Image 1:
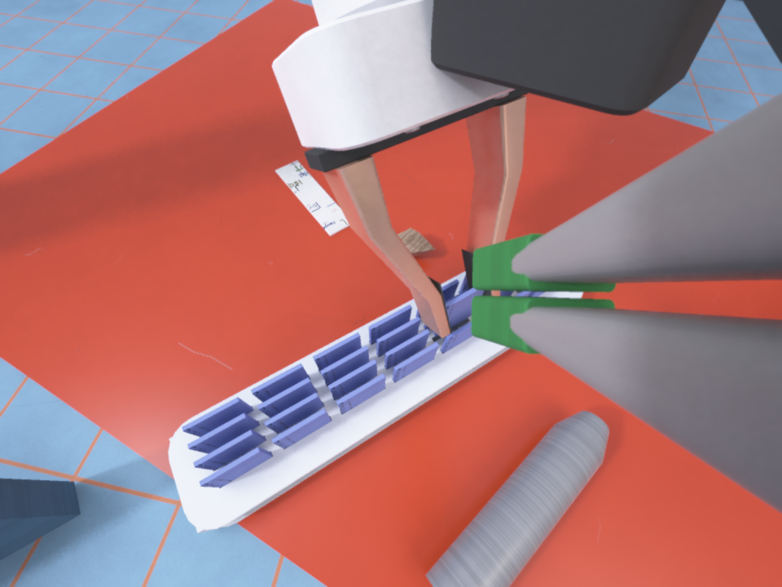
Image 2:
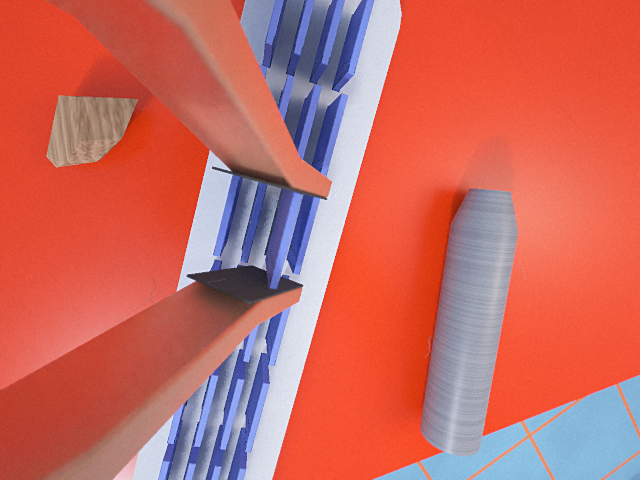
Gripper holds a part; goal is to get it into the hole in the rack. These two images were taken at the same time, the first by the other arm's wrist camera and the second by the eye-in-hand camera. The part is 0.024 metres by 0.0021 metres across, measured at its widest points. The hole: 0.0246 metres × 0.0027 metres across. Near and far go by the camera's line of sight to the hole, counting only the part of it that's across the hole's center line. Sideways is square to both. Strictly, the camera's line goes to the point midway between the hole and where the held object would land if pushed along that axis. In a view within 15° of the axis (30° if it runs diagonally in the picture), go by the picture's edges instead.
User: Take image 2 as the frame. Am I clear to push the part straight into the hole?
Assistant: Yes. It's lined up and straight, so guide it straight in.
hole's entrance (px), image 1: (451, 329)
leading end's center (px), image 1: (452, 324)
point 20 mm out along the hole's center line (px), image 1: (458, 313)
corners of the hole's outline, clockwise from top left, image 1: (431, 338), (467, 317), (470, 320), (434, 342)
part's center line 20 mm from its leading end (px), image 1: (460, 306)
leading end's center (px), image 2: (277, 224)
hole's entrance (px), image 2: (276, 221)
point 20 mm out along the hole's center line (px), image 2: (280, 229)
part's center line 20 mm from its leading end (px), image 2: (281, 234)
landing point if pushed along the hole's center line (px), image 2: (276, 222)
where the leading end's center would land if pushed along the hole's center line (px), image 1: (450, 329)
